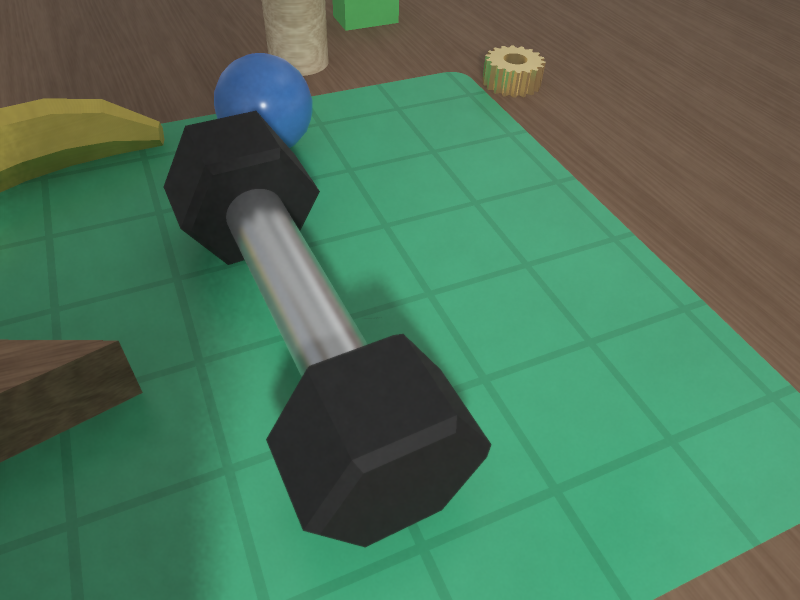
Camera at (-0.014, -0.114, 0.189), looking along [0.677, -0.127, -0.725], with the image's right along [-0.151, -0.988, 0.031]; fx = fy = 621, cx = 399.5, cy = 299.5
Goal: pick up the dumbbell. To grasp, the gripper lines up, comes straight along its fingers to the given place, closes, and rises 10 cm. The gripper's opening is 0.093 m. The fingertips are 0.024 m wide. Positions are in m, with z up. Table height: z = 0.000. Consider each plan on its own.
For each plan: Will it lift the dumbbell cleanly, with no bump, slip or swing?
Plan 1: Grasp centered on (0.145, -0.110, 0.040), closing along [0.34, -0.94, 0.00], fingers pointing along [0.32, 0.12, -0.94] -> No
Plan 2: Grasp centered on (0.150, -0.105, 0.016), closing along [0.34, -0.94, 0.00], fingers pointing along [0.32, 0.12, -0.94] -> Yes
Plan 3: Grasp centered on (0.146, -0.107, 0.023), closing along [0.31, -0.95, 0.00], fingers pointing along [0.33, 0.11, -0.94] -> Yes
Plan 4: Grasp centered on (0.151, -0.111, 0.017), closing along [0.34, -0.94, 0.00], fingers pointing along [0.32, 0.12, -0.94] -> Yes
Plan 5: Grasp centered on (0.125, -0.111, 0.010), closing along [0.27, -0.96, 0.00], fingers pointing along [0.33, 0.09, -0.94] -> Yes
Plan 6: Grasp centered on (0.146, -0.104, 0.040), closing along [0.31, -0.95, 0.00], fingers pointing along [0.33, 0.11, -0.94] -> No
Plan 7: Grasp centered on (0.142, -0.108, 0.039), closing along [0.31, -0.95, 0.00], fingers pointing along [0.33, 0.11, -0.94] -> No
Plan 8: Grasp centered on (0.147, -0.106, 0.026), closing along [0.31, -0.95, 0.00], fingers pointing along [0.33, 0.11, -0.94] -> Yes
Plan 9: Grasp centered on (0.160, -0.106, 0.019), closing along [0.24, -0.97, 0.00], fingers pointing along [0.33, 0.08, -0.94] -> Yes
